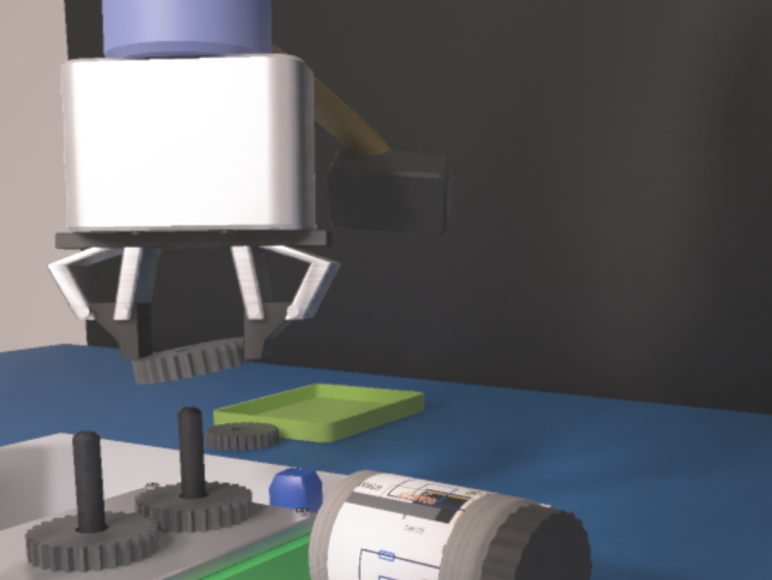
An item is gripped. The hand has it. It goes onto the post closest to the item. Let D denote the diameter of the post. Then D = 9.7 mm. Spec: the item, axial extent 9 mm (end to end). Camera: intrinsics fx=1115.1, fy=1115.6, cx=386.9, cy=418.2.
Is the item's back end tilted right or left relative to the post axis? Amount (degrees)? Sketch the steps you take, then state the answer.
Bottom at (195, 370)
10 mm back along its center line: (190, 346)
If it were straight, that would be at (194, 345)
The difference has a component of 4.2 px left
At about 2.59 px/mm, that's 4.2 / 2.59 = 1.6 mm
Its back end leans asin(1.6 / 10) = 9° that way, so its bottom points right
Answer: Left, 9 degrees
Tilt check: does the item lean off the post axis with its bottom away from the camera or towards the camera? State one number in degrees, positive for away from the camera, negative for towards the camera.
-3
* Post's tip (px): (189, 407)
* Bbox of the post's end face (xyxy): [182, 406, 197, 409]
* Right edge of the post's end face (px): (197, 407)
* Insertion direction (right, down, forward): [0.01, 0.98, 0.19]
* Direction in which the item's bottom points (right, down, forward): [0.19, 0.97, 0.16]
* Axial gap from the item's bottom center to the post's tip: 14.6 mm
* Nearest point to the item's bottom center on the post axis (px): (187, 371)
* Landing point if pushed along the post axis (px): (197, 407)
